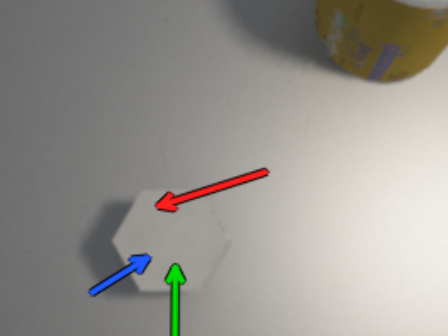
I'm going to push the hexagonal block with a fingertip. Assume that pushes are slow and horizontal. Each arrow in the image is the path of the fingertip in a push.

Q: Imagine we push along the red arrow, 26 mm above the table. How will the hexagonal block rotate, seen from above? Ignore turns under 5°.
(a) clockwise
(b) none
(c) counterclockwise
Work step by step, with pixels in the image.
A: The push goes from [265, 172] to [159, 205].
In the image, it goes mostly left.
The center of mass is at [176, 241].
The push's line passes above the center of mass.
Pushing left, above the center of mass, turns it counterclockwise.
Answer: c
